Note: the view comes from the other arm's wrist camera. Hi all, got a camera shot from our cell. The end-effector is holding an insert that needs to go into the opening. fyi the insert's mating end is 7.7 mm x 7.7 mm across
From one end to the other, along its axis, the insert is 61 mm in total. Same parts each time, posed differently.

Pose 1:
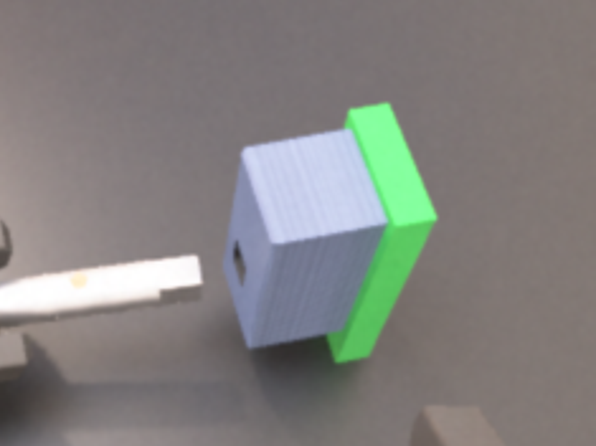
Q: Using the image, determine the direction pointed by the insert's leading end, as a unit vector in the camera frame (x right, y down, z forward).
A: [0.99, -0.13, -0.06]

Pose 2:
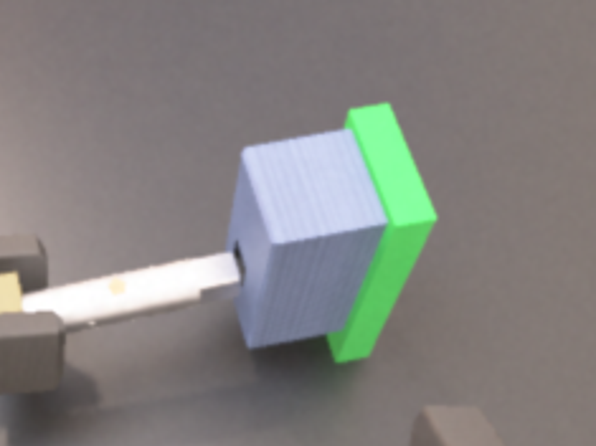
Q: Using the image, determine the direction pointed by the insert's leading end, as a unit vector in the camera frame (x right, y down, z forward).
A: [0.98, -0.21, 0.04]

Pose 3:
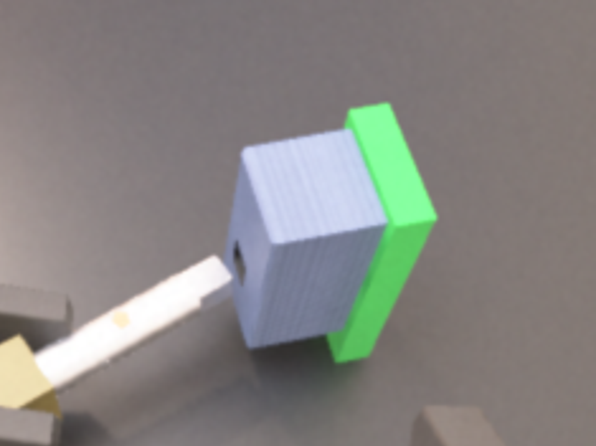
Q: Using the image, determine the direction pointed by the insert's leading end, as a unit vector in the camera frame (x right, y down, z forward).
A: [0.85, -0.49, 0.19]

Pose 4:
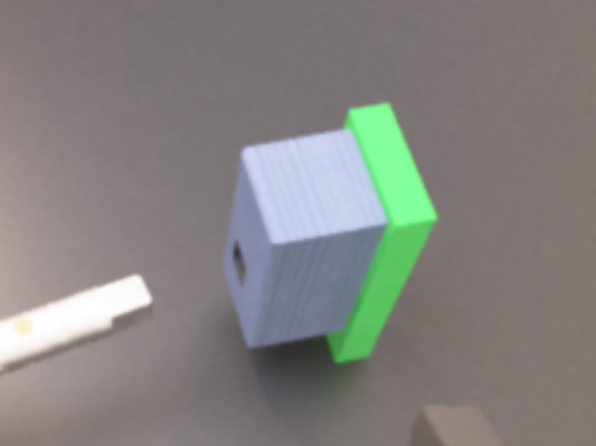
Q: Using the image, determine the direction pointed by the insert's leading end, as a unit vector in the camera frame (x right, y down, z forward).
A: [0.93, -0.34, 0.15]

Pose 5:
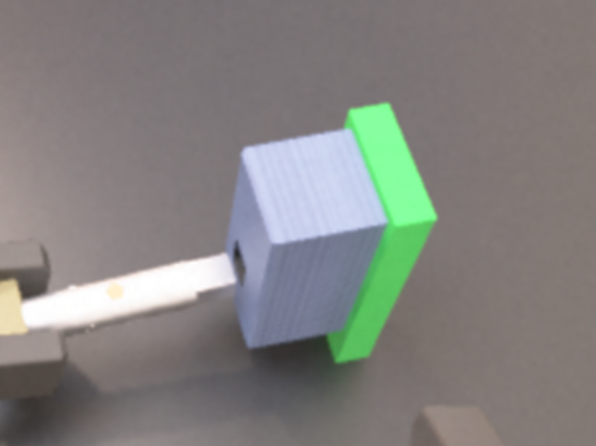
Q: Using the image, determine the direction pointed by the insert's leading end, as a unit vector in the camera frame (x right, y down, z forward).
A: [0.97, -0.23, 0.03]

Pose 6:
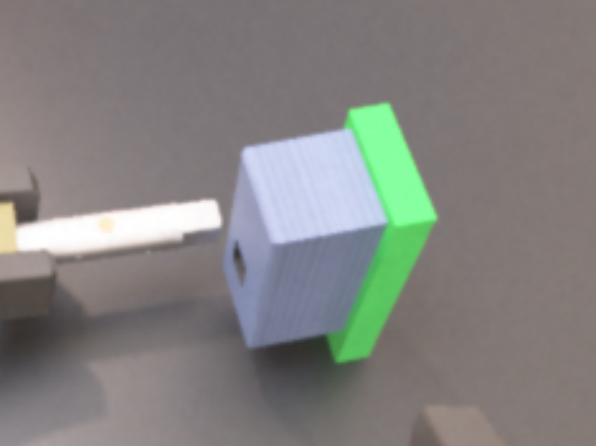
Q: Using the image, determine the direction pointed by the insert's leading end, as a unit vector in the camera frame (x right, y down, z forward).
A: [0.99, -0.14, 0.08]

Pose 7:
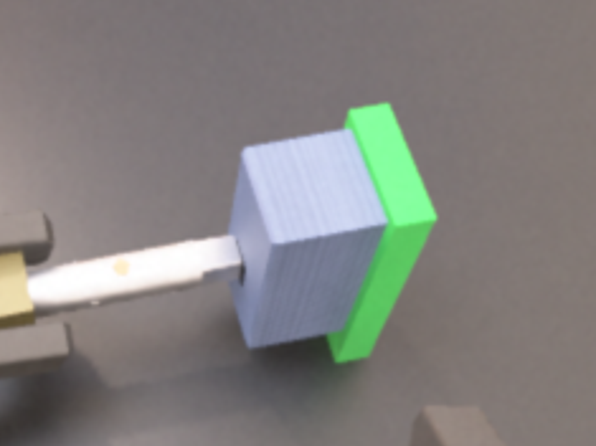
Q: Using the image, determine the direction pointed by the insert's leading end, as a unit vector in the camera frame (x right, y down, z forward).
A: [0.98, -0.19, 0.08]

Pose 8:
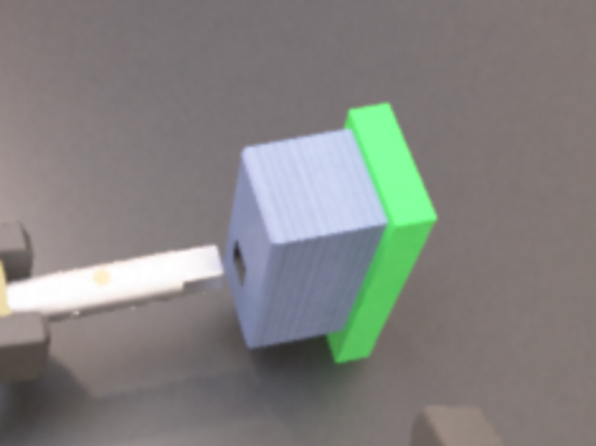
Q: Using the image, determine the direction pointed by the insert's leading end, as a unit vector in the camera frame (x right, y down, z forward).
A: [0.98, -0.19, 0.08]
